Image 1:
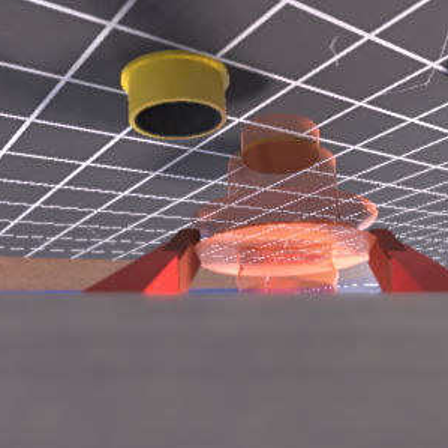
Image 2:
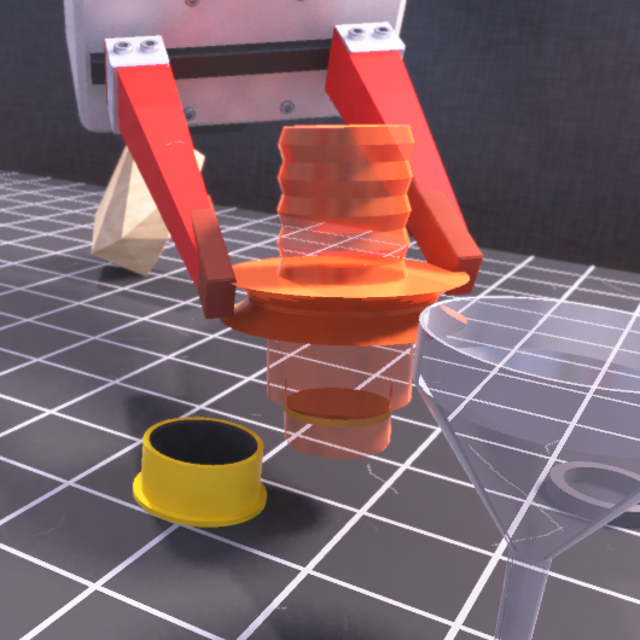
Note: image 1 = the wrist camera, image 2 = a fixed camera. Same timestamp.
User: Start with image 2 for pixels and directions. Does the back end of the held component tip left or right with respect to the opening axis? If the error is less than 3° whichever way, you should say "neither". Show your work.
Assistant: Tip at (336, 440)
50 mm back along its center line: (342, 239)
If it were straight, that would be at (361, 243)
The difference has a component of 18.6 px left
At about 4.36 px/mm, that's 18.6 / 4.36 = 4.3 mm
Its back end leans asin(4.3 / 50) = 5° that way, so its tip points right
Answer: Left
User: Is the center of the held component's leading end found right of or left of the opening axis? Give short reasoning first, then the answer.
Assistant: Tip at (336, 440), opening at (203, 441)
Gap along the axis ≈ 3.7 mm
Pushed straight in, it lands at (334, 454)
Its miss has a component of 132.0 px right
Scale that way ≈ 4.01 px/mm
Offset = 132.0 / 4.01 = 32.9 mm
Answer: Right
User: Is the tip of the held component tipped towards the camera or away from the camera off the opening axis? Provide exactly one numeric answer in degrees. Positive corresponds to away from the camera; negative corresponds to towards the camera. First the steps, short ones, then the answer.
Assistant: If it were straight, the held component would be seen about 67° from end-on
It's seen about 70° from end-on
Its back end leans 70 - 67 = 3° away from the camera, so its tip points towards the camera
Answer: -3
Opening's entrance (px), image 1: (178, 120)
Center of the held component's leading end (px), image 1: (279, 131)
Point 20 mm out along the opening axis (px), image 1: (182, 180)
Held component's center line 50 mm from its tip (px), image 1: (287, 279)
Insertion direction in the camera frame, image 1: [-0.11, -0.95, 0.28]
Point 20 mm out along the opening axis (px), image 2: (209, 366)
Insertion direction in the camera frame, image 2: [-0.06, 0.94, 0.32]
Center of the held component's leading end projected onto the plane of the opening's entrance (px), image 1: (278, 121)
